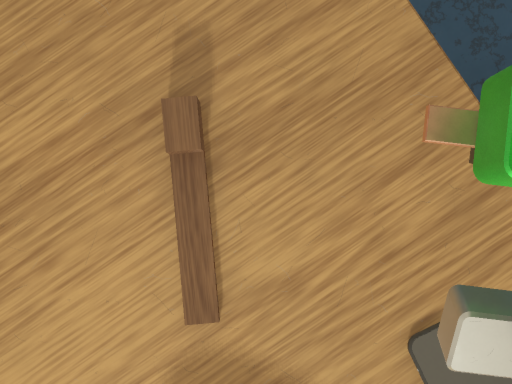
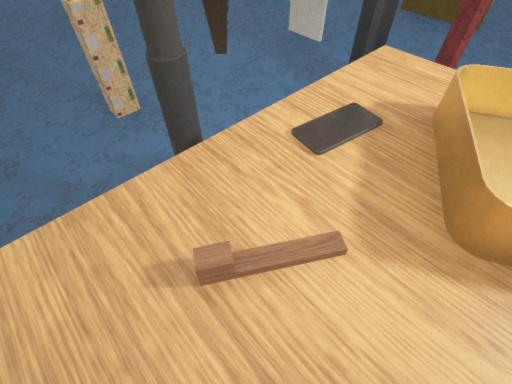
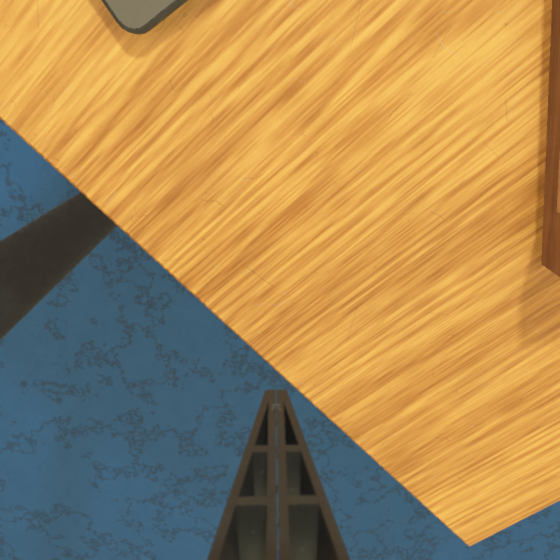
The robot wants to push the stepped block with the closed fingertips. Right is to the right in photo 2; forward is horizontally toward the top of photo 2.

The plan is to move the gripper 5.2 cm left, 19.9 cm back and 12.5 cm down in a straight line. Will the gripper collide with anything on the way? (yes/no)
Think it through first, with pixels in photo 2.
Path of the gripper's tip: (221, 52) to (164, 277)
Height above the table: 16.2 cm to 3.6 cm
Nothing is in the way.
Answer: no
